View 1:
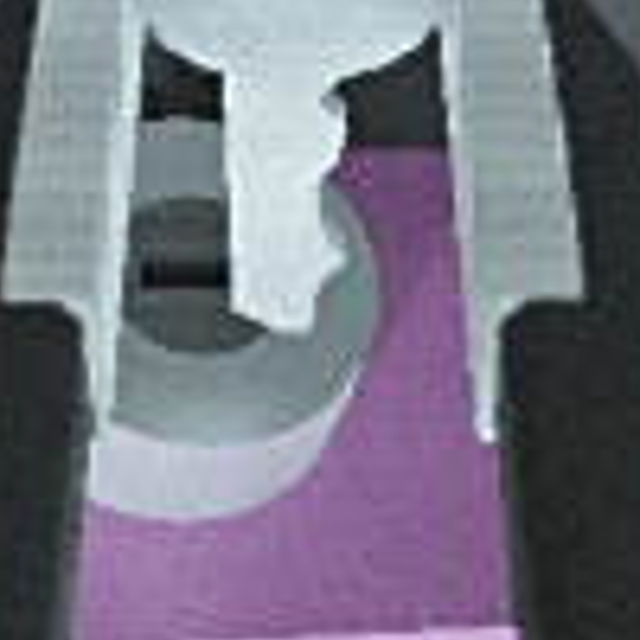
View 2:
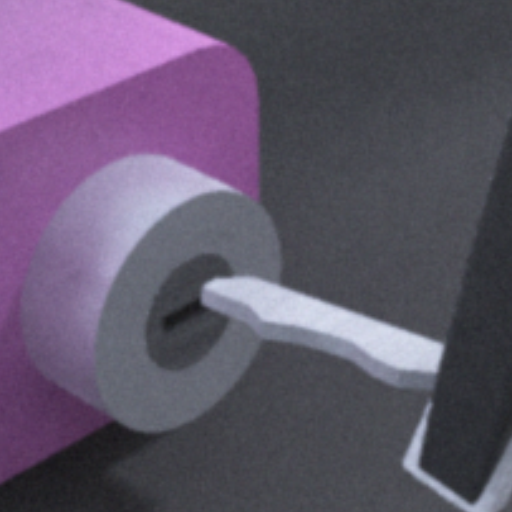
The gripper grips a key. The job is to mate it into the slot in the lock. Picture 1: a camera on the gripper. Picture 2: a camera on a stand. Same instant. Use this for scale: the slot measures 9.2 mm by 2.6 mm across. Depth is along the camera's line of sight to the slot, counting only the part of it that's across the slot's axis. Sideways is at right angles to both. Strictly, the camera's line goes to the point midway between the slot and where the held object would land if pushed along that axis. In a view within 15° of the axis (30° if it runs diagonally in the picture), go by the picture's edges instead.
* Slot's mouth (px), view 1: [196, 274]
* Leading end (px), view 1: [292, 315]
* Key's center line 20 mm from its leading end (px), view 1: [292, 170]
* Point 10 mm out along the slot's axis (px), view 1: [216, 207]
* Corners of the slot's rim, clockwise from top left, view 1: [138, 260], [250, 259], [254, 287], [141, 289]
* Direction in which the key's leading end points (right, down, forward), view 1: [-0.01, 0.65, 0.76]
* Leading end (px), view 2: [208, 291]
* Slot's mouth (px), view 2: [191, 311]
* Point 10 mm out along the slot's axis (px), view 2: [251, 344]
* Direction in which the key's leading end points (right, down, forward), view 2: [-0.85, -0.24, 0.48]
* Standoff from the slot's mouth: 8.5 mm
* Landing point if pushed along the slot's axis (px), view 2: [156, 263]
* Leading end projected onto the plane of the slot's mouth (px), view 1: [272, 370]
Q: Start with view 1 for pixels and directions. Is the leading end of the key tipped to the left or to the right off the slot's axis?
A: Right
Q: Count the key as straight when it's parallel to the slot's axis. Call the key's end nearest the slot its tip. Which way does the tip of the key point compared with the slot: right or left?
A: Right
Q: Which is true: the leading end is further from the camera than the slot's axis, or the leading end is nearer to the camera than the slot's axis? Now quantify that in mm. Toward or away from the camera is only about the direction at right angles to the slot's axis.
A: 6.0 mm nearer
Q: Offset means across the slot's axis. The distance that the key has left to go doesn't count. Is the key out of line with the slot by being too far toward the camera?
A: Yes
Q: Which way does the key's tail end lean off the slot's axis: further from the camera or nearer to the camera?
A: Nearer
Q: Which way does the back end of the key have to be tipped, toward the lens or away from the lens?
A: Away from the lens
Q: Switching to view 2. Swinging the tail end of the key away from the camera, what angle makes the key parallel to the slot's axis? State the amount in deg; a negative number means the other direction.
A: -9
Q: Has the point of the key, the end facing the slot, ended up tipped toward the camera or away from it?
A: Toward the camera
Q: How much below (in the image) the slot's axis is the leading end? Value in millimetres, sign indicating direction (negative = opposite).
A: -3.0
